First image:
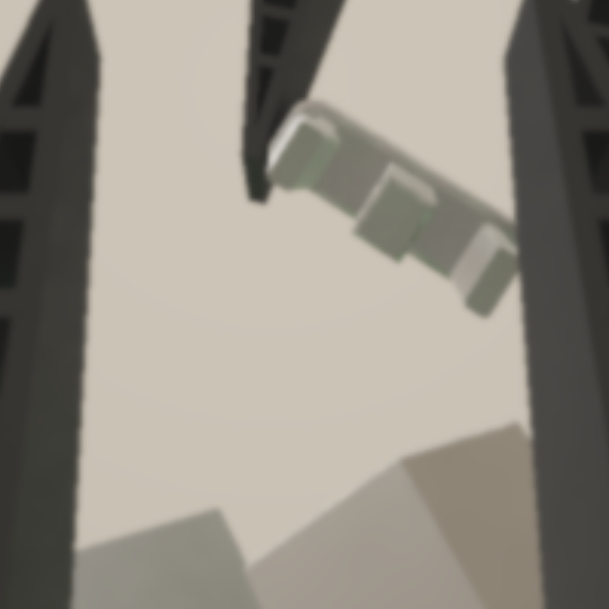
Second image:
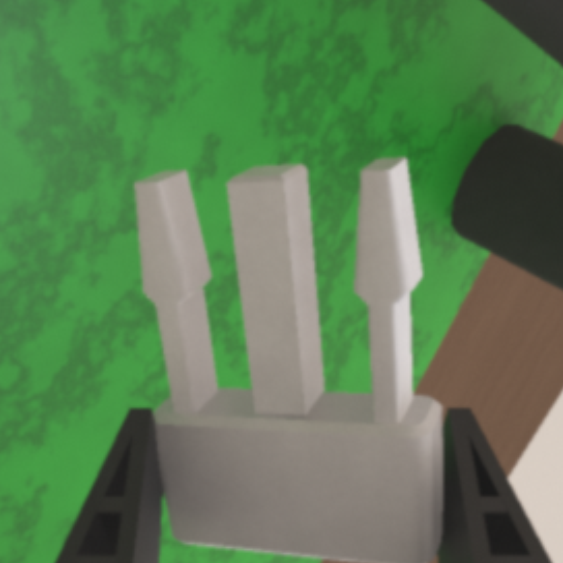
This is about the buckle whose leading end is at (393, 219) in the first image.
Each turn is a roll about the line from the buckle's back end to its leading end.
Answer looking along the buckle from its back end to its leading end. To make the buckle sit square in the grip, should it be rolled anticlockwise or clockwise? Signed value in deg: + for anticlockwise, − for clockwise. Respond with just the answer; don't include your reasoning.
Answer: -19
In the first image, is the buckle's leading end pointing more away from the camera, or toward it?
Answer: Toward
